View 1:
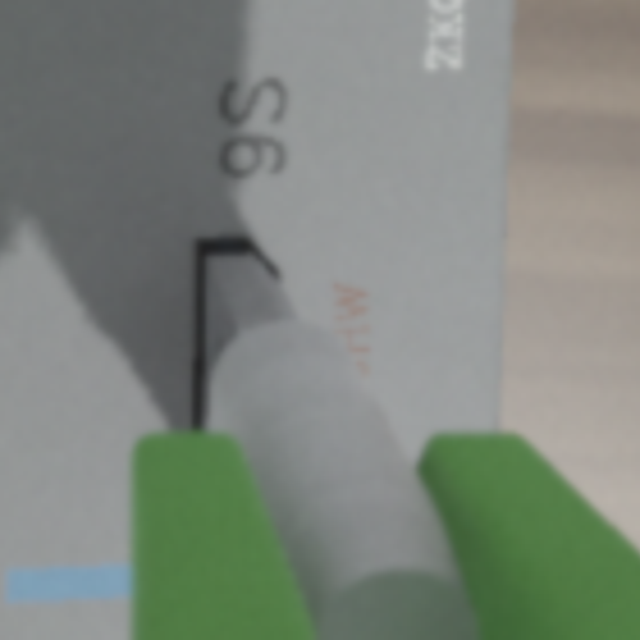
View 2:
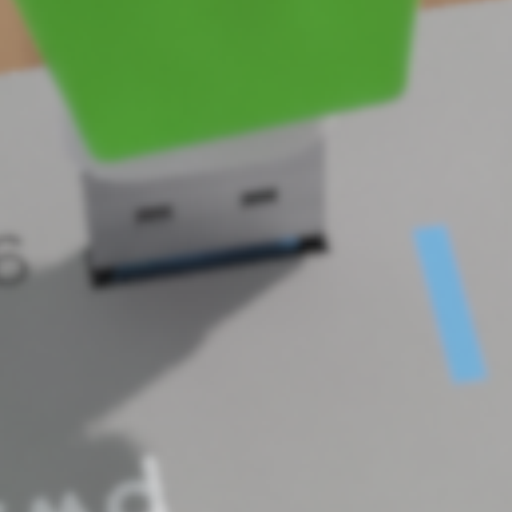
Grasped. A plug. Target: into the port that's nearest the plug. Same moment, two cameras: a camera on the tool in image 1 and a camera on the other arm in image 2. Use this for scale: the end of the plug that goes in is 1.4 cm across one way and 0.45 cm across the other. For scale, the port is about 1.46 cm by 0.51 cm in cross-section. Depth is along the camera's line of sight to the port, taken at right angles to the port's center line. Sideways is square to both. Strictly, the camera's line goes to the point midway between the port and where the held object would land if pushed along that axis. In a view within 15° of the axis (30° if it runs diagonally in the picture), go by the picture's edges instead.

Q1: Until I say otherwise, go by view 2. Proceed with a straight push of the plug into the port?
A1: Yes. It's lined up and straight, so guide it straight in.
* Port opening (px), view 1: (236, 356)
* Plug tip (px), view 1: (242, 370)
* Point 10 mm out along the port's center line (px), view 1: (278, 455)
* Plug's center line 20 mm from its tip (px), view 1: (337, 594)
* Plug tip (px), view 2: (202, 222)
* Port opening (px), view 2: (204, 239)
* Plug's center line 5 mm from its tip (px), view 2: (199, 167)
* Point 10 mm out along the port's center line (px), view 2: (197, 127)
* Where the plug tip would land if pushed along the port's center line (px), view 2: (203, 239)
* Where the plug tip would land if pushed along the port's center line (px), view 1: (236, 356)
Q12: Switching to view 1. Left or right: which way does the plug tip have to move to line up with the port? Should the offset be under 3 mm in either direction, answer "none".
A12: none
